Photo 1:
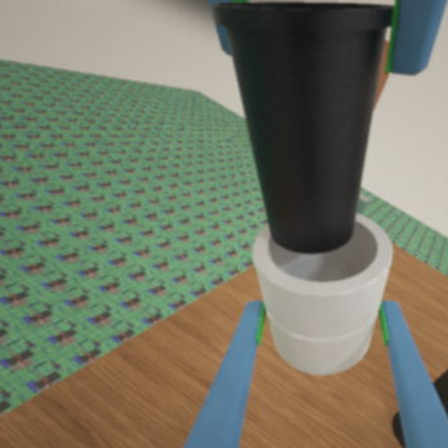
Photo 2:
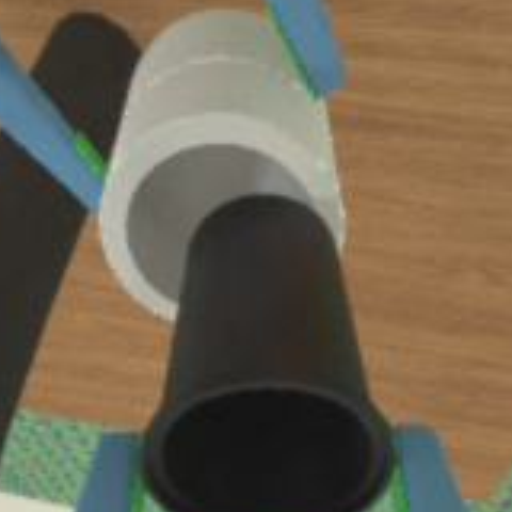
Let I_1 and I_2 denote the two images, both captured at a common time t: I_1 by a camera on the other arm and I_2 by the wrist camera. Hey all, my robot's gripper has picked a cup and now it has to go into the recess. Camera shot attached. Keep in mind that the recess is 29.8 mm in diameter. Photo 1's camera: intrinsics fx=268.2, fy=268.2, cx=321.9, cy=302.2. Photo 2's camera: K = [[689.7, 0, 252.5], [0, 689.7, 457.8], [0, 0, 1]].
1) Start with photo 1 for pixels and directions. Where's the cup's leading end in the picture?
(311, 227)
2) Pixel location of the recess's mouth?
(322, 243)
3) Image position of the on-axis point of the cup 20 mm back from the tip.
(309, 152)
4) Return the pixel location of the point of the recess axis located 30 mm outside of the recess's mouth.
(323, 111)
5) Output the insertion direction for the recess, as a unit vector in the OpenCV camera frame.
[-0.01, 0.65, 0.76]
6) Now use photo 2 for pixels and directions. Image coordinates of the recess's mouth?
(222, 238)
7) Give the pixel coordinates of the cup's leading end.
(262, 264)
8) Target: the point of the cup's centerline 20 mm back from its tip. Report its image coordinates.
(264, 347)
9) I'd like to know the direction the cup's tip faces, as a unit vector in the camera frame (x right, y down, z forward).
[0.00, -0.77, 0.64]
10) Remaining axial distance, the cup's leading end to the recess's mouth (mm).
0.3 mm
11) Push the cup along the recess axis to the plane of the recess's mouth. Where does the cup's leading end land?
(262, 263)
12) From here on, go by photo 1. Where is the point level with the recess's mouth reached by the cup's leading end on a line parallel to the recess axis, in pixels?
(311, 228)
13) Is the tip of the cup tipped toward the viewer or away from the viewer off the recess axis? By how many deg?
0°
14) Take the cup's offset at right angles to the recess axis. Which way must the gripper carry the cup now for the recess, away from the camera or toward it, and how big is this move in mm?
Toward the camera, 7.0 mm.
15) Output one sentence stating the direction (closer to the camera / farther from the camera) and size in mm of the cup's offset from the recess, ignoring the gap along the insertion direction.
The cup is 7.0 mm farther from the camera.
